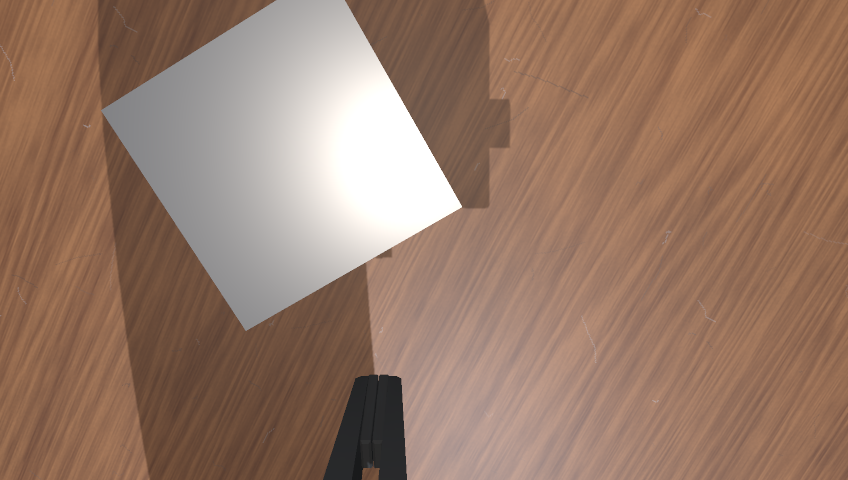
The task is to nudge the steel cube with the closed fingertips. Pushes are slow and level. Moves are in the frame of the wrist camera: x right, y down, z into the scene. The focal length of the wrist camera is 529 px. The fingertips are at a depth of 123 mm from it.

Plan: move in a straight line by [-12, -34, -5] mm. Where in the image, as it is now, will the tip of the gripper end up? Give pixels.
[324, 240]

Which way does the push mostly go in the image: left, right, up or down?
up

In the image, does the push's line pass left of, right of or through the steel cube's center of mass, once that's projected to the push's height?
Through it

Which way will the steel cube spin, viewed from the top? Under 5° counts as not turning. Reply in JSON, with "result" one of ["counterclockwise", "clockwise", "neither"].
{"result": "neither"}

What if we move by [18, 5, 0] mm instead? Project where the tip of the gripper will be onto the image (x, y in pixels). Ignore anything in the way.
[457, 408]

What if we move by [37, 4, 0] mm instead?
[538, 404]

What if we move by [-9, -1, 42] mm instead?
[363, 346]

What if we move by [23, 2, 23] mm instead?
[469, 372]

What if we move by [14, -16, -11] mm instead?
[439, 324]

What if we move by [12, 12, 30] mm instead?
[428, 399]

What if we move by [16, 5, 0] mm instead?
[447, 408]

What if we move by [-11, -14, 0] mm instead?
[333, 327]
